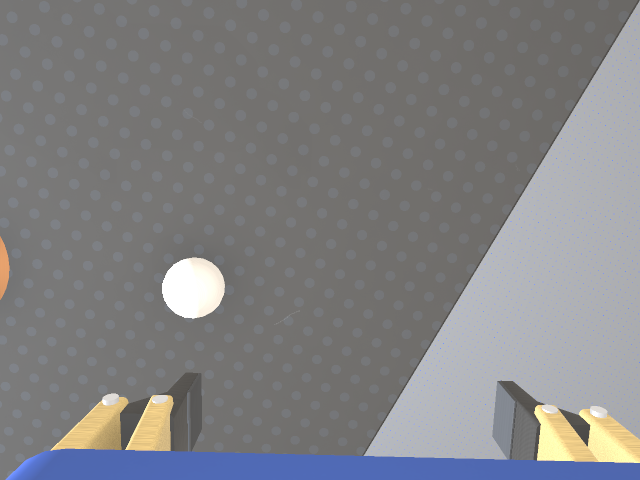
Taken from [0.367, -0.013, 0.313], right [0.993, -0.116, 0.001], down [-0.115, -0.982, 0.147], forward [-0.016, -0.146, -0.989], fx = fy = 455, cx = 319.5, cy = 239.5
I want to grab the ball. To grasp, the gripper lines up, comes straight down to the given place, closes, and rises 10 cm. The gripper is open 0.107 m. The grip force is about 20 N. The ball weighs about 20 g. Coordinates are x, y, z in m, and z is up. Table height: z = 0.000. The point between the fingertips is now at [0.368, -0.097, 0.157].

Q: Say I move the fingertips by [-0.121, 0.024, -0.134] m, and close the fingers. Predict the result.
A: It's held firmly, and lifts cleanly.

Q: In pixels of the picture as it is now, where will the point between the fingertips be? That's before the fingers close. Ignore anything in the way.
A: [147, 286]

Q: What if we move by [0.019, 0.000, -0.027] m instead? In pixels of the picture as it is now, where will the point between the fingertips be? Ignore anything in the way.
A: [389, 367]

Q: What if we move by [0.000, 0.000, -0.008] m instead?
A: [347, 393]

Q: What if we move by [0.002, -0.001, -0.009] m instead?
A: [352, 396]

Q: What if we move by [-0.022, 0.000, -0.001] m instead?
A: [289, 409]

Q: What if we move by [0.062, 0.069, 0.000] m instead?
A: [506, 197]

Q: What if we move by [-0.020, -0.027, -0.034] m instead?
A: [306, 428]

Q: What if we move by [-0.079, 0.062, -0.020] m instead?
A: [126, 255]

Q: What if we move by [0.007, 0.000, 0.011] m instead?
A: [371, 419]
